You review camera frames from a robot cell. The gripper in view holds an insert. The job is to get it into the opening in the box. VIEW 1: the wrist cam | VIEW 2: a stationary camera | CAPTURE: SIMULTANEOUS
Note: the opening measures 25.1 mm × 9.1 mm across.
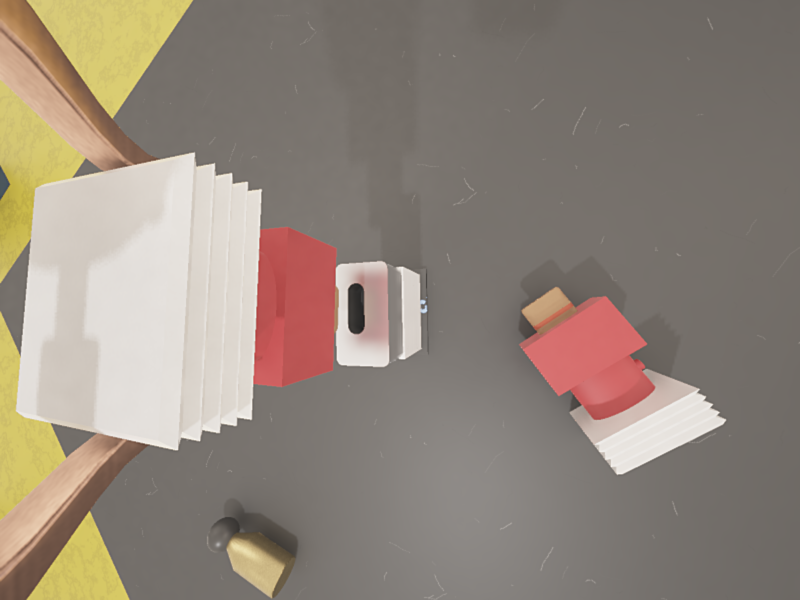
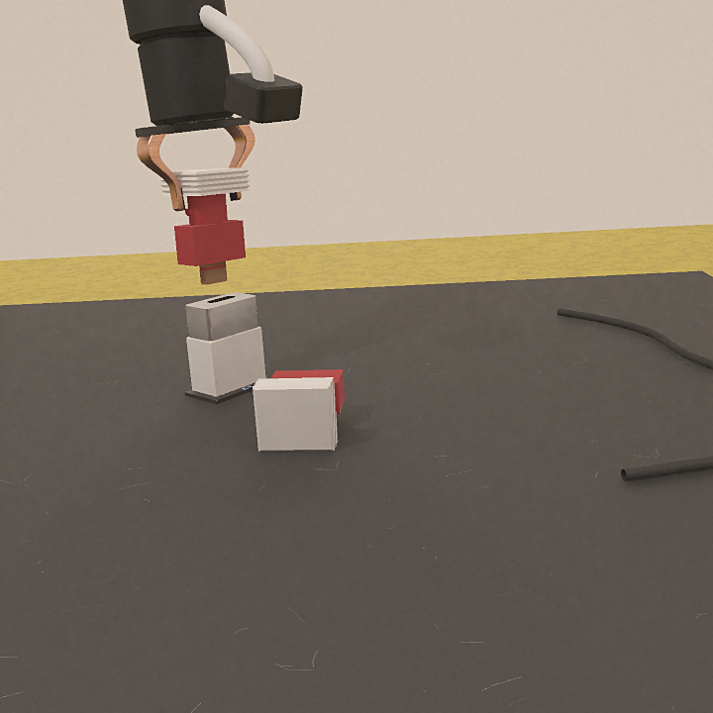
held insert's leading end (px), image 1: [331, 309]
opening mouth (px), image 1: [355, 308]
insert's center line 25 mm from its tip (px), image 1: [296, 307]
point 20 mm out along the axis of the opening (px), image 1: [335, 308]
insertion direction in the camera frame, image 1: [0.29, 0.02, 0.96]
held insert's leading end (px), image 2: [214, 282]
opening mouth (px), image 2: [221, 299]
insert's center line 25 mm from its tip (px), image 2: [211, 249]
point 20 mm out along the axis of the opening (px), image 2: [218, 273]
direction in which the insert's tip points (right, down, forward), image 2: [0.05, 0.97, 0.25]
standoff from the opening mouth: 12 mm
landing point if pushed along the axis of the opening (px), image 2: [215, 298]
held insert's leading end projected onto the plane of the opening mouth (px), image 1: [344, 309]
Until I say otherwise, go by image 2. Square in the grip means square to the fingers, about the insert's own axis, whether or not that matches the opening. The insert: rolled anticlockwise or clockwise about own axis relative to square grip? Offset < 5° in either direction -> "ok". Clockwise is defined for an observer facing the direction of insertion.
ok
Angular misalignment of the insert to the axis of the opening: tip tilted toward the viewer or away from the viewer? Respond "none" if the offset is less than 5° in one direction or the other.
none
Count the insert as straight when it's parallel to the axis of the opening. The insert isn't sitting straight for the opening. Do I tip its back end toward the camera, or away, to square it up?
Toward
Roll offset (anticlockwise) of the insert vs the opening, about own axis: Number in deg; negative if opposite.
-1.6
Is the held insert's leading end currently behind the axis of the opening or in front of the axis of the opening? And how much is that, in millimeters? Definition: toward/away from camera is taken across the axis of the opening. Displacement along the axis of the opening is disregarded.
5 mm behind
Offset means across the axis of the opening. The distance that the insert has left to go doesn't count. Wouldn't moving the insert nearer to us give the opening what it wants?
Yes
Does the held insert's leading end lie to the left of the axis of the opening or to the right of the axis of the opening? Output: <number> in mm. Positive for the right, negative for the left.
-4
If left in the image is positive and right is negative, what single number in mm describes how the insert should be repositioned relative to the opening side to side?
-4 mm
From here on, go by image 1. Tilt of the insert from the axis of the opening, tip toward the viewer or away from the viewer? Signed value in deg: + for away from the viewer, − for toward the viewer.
-1.1
